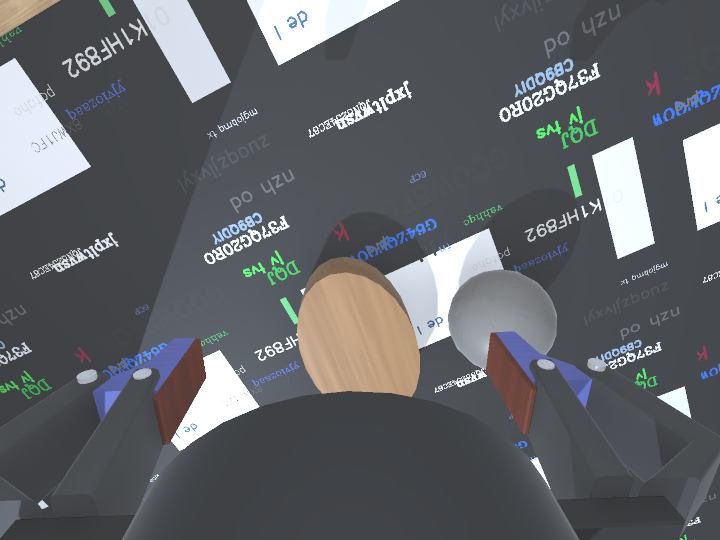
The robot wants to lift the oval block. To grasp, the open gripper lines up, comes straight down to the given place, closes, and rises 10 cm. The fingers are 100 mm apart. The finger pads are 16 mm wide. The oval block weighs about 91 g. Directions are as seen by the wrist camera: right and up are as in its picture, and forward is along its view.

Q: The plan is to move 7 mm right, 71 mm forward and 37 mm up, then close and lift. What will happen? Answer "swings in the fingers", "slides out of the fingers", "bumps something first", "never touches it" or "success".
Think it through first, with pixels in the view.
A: Open fingertips: (271, 257) and (457, 255)
Their height above the table: 27 mm
Way in: clear.
Between the pads: nothing. They close 1 mm to the side of it.
Answer: never touches it

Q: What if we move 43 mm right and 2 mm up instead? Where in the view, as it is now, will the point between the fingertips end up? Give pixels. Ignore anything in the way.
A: (470, 348)

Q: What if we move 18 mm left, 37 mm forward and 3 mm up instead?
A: (311, 330)

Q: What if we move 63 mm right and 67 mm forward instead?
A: (471, 326)

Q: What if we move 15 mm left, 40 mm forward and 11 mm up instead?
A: (318, 312)

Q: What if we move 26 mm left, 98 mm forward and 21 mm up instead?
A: (309, 284)

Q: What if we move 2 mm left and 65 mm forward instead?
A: (346, 327)

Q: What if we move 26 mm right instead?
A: (422, 354)

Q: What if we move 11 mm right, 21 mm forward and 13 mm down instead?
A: (376, 374)
